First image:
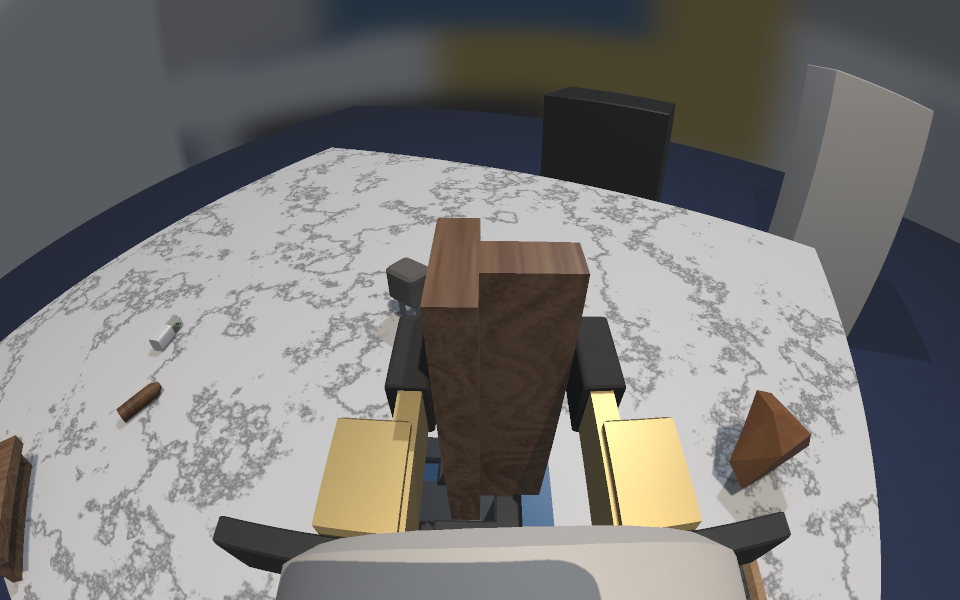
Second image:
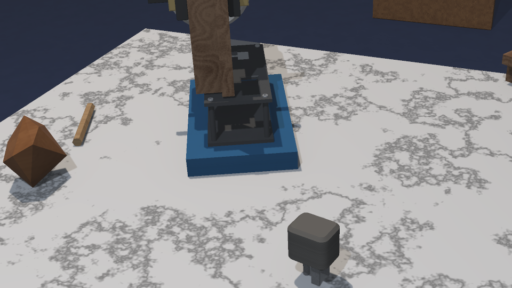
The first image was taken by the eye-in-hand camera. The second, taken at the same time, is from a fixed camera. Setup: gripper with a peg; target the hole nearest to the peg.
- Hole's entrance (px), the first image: (444, 499)
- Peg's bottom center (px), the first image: (496, 481)
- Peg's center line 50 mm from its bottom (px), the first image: (500, 407)
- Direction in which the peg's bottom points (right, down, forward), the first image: [0.00, 0.77, 0.64]
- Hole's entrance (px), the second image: (237, 85)
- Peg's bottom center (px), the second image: (215, 90)
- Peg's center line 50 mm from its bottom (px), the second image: (210, 34)
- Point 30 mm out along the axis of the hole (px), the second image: (235, 54)
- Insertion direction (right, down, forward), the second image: [0.05, 0.87, 0.50]
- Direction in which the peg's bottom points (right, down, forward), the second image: [0.06, 0.90, 0.44]
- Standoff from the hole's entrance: 1.1 mm
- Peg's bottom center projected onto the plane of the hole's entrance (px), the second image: (215, 91)
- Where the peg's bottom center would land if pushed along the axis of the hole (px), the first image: (496, 483)

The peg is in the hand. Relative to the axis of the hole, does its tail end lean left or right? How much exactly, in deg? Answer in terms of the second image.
0°

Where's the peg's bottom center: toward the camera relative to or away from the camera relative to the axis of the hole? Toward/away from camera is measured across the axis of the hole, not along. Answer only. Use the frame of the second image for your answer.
Toward

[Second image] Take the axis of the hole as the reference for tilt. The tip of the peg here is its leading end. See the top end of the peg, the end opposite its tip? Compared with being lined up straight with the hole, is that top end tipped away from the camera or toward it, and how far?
Away from the camera, 4 degrees.

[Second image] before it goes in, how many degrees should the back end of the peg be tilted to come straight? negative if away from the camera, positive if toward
+4°

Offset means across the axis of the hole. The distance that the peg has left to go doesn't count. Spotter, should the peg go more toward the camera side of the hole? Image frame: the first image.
Yes
